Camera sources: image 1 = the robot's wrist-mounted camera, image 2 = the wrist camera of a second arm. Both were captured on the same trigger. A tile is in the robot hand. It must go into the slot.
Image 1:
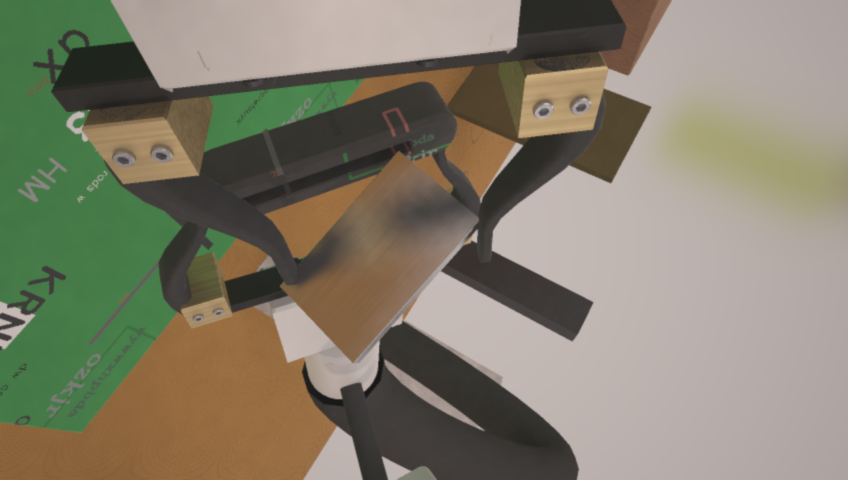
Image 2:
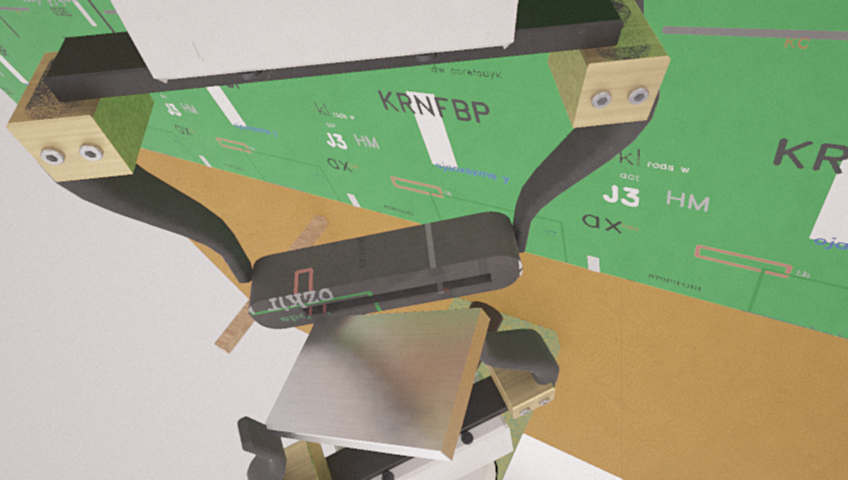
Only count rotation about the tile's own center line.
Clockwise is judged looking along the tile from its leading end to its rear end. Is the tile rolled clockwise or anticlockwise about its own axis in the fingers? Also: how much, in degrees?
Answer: 17 degrees clockwise
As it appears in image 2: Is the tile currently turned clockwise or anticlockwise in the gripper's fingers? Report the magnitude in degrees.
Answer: 17 degrees anticlockwise
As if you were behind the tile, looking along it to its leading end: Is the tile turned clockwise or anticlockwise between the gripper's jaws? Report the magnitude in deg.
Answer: 17 degrees anticlockwise
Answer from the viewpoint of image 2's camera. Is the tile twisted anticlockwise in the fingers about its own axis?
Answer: Yes
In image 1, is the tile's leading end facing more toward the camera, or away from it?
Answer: Away
